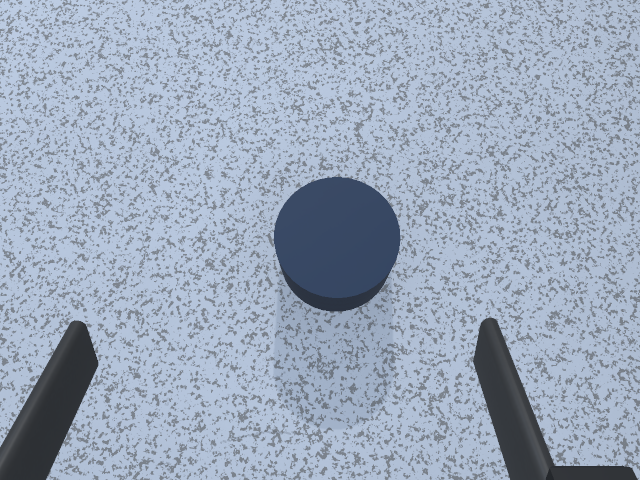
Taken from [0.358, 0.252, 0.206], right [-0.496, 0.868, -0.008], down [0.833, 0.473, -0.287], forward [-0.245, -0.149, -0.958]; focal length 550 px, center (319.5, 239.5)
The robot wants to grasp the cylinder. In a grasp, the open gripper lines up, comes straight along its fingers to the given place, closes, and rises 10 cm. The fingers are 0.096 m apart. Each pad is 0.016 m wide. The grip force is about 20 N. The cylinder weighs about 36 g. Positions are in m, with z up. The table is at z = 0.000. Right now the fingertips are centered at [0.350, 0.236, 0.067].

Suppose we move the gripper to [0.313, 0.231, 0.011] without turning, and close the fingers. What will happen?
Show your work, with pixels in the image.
Open fingertips: [202, 265] and [465, 263]
Their height above the table: 0.011 m
Way in: clear.
The fingers overlap it by 0.022 m from their tips.
Width at the pads: 0.042 m
Once gripped, the pads press on it about 5° from head-on.
Weight: about 36 g
Center of mass: [336, 246]
The pads can hold that.
Answer: It's held firmly, and lifts cleanly.

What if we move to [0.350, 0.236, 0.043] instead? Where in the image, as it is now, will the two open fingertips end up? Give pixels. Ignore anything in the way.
[126, 352] and [454, 351]

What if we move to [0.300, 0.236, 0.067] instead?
[202, 184] and [554, 181]
